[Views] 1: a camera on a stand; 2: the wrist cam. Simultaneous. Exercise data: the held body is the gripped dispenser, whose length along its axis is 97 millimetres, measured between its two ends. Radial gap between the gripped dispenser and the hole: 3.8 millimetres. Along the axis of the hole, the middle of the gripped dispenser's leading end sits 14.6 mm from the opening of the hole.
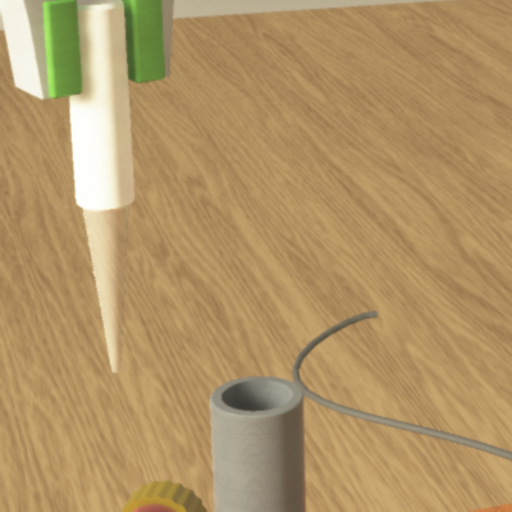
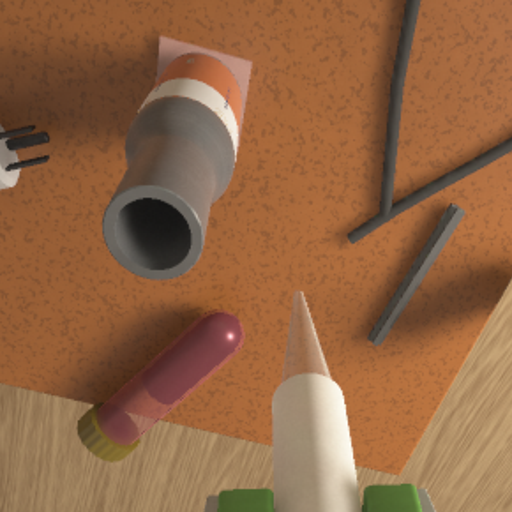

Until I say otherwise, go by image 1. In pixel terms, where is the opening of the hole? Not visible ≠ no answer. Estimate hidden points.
(256, 395)
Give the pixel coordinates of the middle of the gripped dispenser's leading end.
(116, 370)
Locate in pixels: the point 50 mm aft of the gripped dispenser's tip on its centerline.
(104, 186)
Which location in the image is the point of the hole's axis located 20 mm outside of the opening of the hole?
(254, 327)
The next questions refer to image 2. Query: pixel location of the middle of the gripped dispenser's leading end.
(298, 294)
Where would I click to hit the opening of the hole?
(153, 235)
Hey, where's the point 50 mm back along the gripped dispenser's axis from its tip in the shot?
(309, 413)
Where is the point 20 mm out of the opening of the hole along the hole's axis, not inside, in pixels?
(141, 269)
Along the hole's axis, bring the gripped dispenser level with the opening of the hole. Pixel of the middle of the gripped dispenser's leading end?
(296, 269)
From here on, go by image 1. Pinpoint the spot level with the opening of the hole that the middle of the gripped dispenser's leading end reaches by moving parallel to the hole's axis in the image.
(119, 421)
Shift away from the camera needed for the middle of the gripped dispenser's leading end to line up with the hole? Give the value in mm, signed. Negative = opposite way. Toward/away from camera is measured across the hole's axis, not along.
10.1
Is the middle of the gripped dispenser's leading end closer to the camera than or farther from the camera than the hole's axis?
closer
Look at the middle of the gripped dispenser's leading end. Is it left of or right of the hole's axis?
left
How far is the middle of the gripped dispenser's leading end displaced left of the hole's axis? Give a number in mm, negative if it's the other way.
35.8
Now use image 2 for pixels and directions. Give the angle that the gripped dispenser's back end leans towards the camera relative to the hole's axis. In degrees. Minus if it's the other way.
0
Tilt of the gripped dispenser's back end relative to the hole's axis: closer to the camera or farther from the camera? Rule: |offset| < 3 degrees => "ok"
ok
